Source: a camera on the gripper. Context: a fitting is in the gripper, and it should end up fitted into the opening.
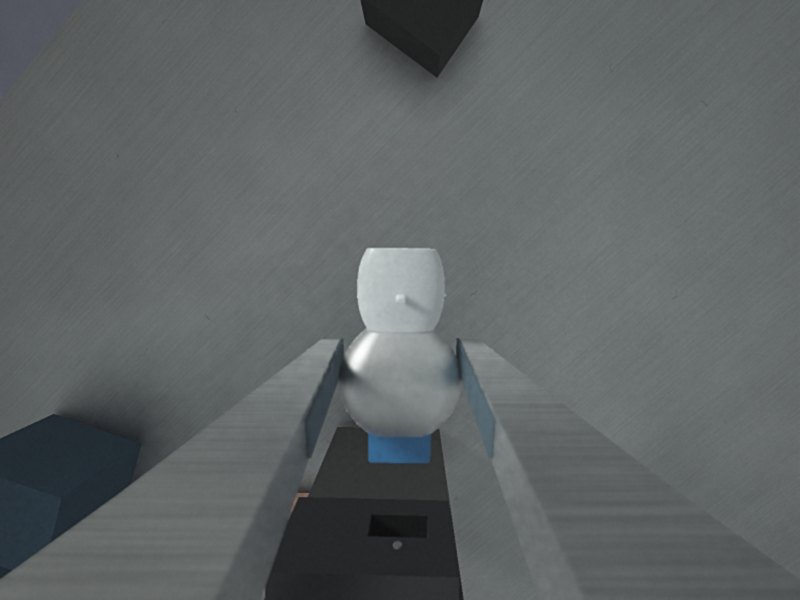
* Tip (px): (399, 454)
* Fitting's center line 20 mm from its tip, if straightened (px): (399, 374)
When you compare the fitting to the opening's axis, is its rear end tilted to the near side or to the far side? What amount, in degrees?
3° to the near side
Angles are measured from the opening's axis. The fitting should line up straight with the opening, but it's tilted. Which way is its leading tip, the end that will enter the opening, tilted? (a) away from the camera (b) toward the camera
a
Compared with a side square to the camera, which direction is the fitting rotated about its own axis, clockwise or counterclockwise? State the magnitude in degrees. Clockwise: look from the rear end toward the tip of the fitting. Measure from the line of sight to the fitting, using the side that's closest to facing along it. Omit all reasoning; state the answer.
0°
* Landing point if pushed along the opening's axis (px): (399, 525)
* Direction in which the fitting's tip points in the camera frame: [-0.01, 0.98, 0.18]
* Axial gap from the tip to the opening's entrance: 18.9 mm
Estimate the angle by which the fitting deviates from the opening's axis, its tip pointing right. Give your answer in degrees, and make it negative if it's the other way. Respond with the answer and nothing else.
0
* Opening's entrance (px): (398, 525)
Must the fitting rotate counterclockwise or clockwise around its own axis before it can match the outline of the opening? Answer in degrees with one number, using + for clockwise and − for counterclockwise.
2
